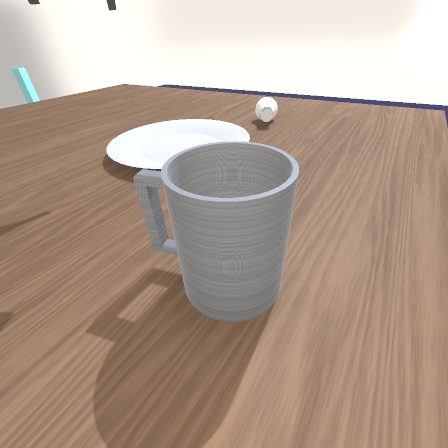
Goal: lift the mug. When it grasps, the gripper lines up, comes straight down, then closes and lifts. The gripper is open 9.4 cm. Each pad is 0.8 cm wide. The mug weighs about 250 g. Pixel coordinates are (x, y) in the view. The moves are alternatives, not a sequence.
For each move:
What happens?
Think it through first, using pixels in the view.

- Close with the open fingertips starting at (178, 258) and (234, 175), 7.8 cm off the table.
Way in: a finger hits the mug at (238, 143).
Answer: A finger hits the mug on the way in.

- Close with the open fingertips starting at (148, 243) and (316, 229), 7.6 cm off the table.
Way in: clear.
The fingers overlap it by 2.7 cm from their tips.
They meet a corner or a slope.
That's too steep for friction to hold.
Answer: It slips out as the fingers close.

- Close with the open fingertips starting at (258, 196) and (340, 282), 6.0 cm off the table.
Way in: a finger hits the mug at (257, 145).
Answer: A finger hits the mug on the way in.

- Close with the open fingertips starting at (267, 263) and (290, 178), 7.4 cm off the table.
Way in: clear.
The fingers overlap it by 2.9 cm from their tips.
They meet a corner or a slope.
That's too steep for friction to hold.
Answer: It slips out as the fingers close.

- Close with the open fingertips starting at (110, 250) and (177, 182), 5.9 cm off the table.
Way in: clear.
The fingers overlap it by 3.3 cm from their tips.
Width at the pads: 1.1 cm
Once gripped, the pads press on it head-on.
Weight: about 250 g
Center of mass: (223, 237), 6.0 cm horizontally from the middle of where it's gripped
The pads can hold that.
Answer: It's held firmly, and lifts cleanly.
